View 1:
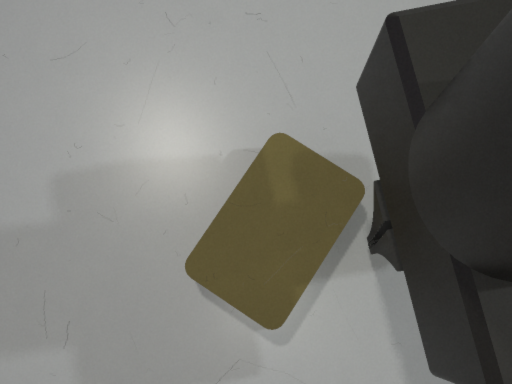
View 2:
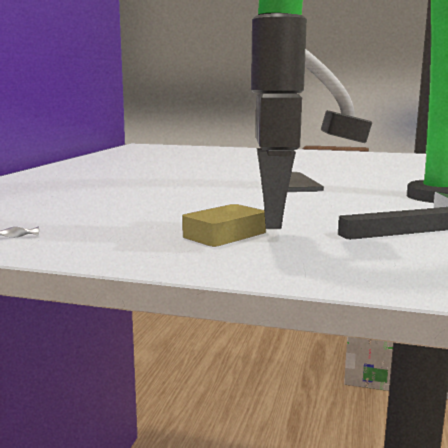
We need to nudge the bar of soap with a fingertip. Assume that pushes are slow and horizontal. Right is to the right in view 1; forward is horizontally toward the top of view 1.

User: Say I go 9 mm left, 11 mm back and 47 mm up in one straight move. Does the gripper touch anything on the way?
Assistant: No.
